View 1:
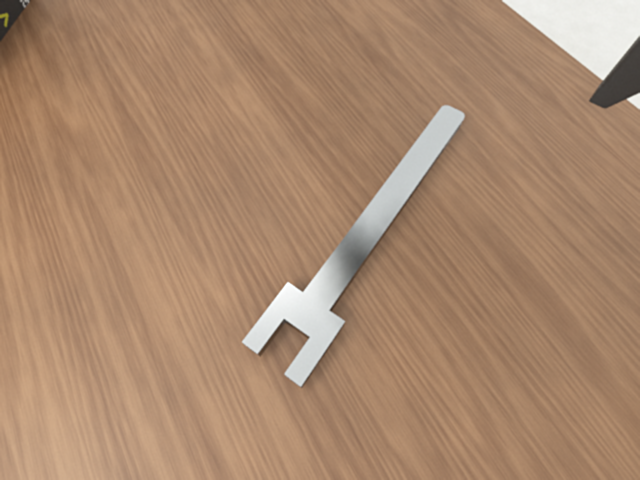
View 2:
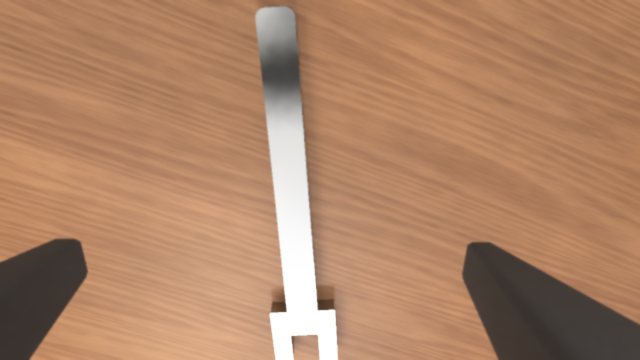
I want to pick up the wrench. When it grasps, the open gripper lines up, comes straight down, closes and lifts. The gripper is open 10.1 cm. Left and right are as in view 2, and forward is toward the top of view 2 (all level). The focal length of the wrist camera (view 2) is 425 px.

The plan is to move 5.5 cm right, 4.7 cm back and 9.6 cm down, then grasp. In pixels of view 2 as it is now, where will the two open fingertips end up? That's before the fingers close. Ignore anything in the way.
[304, 226] and [499, 228]

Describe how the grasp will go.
A finger hits the wrench on the way in.
